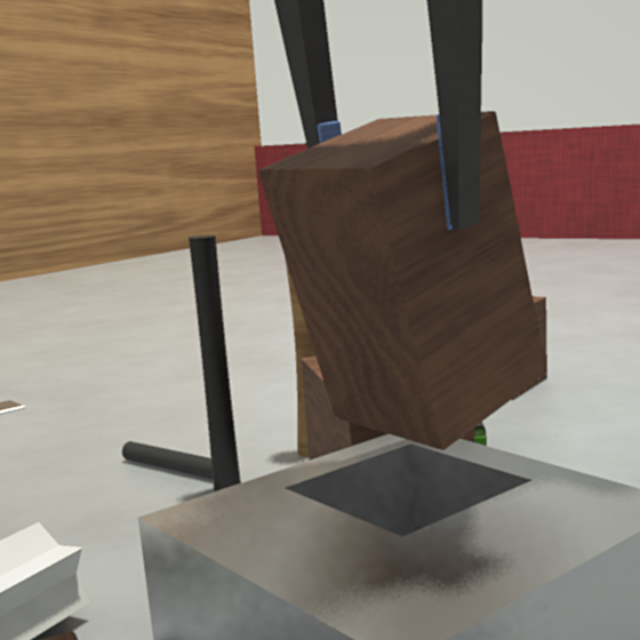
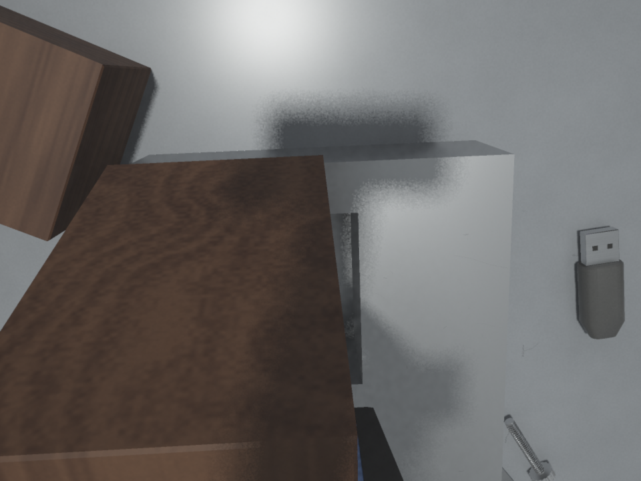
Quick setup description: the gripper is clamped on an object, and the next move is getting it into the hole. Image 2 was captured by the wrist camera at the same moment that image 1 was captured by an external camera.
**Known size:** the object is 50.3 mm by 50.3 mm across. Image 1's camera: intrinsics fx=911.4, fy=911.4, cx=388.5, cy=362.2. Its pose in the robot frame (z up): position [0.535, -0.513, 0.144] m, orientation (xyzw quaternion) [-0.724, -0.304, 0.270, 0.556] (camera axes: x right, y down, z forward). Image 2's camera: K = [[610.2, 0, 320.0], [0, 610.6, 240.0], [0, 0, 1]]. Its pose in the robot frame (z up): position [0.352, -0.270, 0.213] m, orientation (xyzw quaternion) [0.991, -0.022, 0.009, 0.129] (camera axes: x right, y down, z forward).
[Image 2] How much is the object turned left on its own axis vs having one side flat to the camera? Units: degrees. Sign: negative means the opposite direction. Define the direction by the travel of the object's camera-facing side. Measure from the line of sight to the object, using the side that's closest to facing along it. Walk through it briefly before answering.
Across its tip, its midline runs from [128, 255] to [325, 245]
Square to the camera, that would run from [126, 234] to [323, 266]
So it's rolled about 14° left
Answer: 14

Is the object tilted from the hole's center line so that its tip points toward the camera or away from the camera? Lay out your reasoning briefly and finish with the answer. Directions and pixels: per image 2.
Tip at [227, 250]
50 mm back along its center line: [203, 391]
If it were straight, that would be at [192, 327]
The difference has a component of 63.6 px away from the camera
At about 5.06 px/mm, that's 63.6 / 5.06 = 12.6 mm
Its rear end leans asin(12.6 / 50) = 15° that way, so its tip points toward the camera
Answer: Toward

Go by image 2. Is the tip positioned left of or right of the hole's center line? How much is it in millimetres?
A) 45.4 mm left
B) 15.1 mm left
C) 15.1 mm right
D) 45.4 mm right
B

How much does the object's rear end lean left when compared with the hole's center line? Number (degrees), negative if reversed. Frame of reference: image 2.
-5

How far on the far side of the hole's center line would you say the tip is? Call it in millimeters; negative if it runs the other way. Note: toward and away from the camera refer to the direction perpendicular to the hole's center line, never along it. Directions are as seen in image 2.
-19.9
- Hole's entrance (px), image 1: [407, 484]
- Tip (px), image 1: [440, 396]
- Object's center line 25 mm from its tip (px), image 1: [422, 327]
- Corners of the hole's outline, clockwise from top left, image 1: [283, 487], [410, 443], [532, 480], [402, 536]
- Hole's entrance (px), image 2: [269, 305]
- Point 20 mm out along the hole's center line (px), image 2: [265, 332]
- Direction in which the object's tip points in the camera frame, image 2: [-0.04, -0.50, 0.86]
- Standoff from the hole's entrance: 21.5 mm
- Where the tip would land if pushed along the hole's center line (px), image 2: [236, 230]
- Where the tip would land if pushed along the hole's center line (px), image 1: [442, 458]

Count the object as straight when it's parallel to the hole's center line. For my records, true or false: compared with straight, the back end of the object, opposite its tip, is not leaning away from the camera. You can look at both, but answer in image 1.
True

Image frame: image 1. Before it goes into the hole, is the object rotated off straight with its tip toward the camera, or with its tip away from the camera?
It's rotated with its tip away from the camera.
